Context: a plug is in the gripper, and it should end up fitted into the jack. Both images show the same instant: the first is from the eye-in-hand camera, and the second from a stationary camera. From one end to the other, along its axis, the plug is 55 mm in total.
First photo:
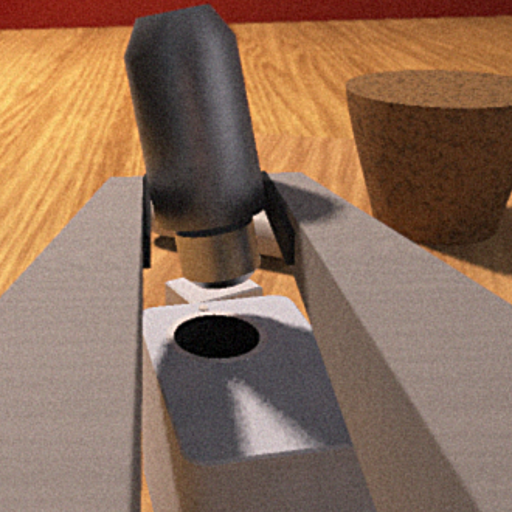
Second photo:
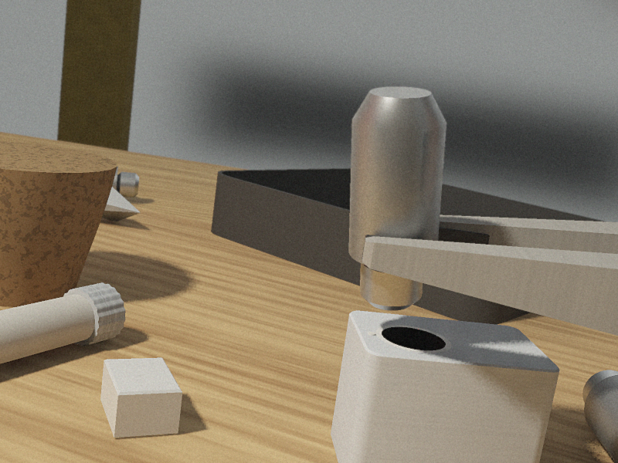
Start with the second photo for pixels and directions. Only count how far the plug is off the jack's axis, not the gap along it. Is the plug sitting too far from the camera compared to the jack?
Yes
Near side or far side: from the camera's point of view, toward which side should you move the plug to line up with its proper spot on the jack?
Near side
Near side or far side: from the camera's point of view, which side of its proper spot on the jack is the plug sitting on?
Far side
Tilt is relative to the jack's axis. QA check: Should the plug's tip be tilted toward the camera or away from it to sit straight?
The tip should be tilted 10.1° toward the camera.
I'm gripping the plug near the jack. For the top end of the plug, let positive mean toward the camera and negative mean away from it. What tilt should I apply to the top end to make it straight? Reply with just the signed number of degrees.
-10.1
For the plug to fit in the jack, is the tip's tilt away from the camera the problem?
Yes
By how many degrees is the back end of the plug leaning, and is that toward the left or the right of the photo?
5.9°, toward the left.
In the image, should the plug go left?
No
